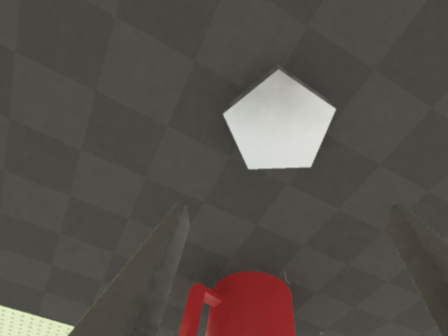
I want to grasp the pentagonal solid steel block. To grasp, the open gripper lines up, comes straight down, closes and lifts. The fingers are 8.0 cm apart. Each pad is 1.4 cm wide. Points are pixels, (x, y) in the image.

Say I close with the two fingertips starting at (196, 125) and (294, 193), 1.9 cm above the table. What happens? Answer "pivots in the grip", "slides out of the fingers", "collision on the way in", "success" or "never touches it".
never touches it
